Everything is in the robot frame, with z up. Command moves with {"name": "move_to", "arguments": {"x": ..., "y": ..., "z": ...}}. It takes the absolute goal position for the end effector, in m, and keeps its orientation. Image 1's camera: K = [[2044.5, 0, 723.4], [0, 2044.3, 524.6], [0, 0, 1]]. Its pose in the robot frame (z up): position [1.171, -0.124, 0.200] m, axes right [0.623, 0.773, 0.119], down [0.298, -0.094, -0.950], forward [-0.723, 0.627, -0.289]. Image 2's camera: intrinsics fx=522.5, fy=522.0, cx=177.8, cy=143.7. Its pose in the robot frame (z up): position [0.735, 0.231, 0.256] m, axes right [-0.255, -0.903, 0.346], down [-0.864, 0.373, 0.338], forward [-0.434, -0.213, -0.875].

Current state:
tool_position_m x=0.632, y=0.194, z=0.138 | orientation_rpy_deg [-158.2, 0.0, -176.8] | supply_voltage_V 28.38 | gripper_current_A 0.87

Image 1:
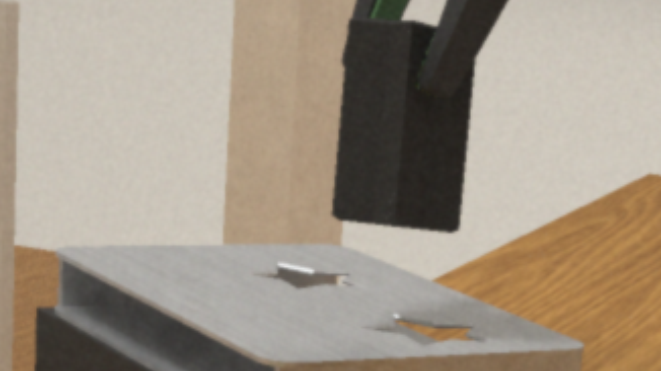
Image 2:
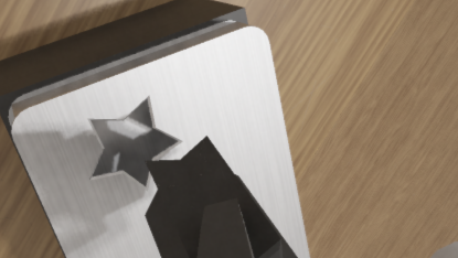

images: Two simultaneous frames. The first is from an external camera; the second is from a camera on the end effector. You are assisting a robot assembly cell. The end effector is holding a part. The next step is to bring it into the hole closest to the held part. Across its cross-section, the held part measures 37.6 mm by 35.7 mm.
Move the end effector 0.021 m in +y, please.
{"name": "move_to", "arguments": {"x": 0.632, "y": 0.215, "z": 0.138}}
